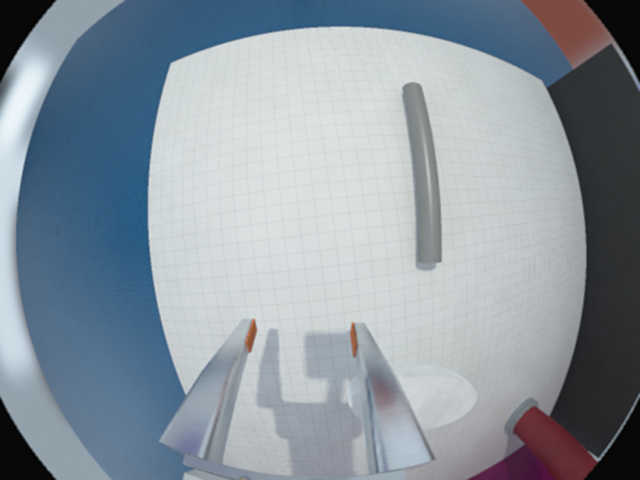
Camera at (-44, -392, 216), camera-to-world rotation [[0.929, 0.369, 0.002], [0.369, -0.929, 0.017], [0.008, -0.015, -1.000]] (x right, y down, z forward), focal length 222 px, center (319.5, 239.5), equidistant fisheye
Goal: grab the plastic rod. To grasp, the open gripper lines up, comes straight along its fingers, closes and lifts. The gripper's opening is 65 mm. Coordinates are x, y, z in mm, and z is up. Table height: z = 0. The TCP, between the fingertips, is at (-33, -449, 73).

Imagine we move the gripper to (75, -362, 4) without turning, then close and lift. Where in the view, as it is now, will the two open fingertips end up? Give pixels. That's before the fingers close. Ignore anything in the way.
(406, 258) and (457, 258)

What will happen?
It's held firmly, and lifts cleanly.

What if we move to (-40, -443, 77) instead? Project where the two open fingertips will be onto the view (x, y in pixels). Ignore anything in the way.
(248, 314) and (345, 318)

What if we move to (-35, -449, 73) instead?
(254, 323) and (348, 326)

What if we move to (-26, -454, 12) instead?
(278, 309) and (346, 310)

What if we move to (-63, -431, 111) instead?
(198, 296) and (319, 304)
